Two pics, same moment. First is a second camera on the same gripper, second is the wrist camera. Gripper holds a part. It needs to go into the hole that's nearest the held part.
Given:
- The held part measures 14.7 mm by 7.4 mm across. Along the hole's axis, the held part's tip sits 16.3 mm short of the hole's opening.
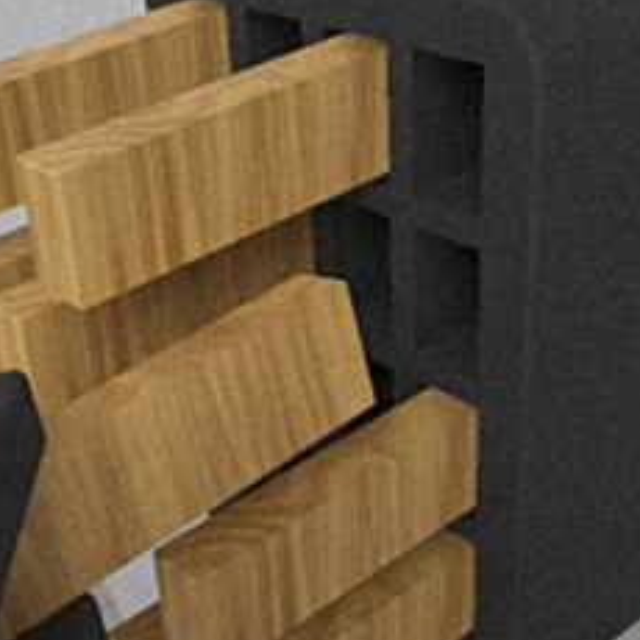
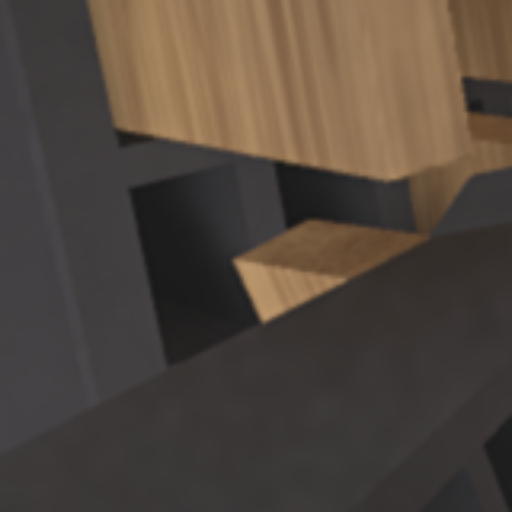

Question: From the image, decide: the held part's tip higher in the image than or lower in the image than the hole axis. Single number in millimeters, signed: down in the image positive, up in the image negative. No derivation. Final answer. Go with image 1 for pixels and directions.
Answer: -2.5
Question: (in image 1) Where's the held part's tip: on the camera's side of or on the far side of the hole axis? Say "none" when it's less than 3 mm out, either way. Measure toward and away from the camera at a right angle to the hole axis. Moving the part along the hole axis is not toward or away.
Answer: none
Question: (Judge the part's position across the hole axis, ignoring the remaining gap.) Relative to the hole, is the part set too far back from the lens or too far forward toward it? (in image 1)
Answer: Too far forward toward the lens, 0.9 mm.
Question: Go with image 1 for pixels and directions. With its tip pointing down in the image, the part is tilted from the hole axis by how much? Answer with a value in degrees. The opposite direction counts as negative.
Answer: -3
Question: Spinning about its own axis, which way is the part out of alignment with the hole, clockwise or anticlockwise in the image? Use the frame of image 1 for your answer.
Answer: It's out anticlockwise.
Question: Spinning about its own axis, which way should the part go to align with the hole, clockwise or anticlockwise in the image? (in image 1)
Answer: It should go clockwise.
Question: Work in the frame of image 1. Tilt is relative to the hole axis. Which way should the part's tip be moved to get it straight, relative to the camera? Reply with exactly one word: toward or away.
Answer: away
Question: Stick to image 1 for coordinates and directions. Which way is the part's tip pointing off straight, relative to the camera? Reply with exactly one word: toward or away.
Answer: toward
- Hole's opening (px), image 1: (446, 304)
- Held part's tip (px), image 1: (339, 336)
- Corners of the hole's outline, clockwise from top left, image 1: (413, 225), (480, 250), (478, 382), (414, 353)
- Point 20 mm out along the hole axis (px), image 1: (321, 372)
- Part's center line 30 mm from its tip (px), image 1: (123, 467)
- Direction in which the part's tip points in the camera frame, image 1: [0.76, -0.46, 0.46]
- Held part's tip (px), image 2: (303, 312)
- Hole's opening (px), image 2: (200, 263)
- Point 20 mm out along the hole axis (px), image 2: (311, 295)
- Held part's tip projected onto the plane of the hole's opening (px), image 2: (215, 286)
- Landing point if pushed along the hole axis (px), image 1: (440, 283)
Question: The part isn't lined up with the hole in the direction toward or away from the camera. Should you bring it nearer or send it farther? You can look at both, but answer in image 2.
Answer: Nearer
